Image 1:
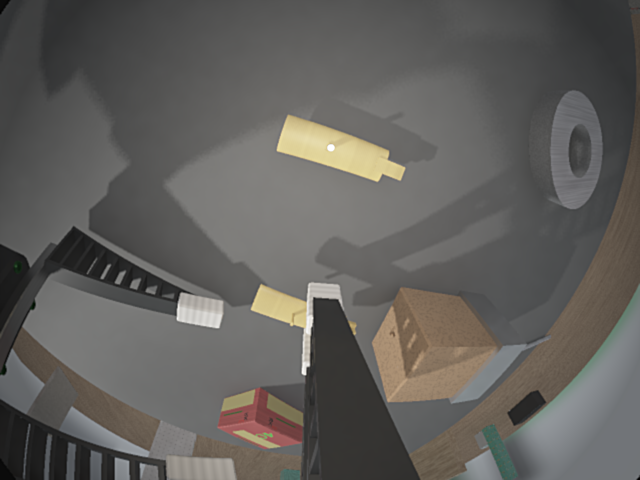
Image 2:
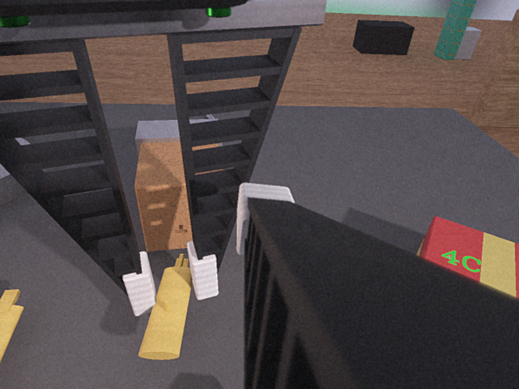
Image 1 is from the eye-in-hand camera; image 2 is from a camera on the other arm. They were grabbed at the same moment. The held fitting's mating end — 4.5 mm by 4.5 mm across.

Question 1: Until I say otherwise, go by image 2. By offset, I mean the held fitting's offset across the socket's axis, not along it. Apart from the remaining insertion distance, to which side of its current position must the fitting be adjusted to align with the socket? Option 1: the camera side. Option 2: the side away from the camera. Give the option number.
2
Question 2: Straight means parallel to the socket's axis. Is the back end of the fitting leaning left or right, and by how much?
Left, 11°
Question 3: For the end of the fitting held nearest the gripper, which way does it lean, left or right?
left
